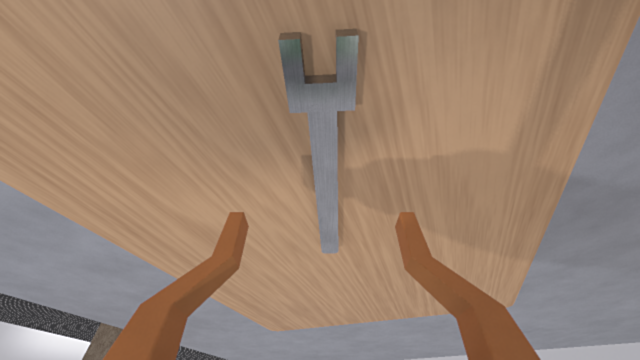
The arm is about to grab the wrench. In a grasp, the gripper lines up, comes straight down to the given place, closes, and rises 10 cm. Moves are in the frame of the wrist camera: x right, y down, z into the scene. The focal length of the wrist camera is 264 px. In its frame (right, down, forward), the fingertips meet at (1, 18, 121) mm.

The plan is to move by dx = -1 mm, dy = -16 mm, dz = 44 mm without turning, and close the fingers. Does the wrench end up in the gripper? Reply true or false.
false

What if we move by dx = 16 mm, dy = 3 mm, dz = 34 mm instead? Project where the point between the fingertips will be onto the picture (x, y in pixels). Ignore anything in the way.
(348, 216)

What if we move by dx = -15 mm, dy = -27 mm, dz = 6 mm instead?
(291, 161)
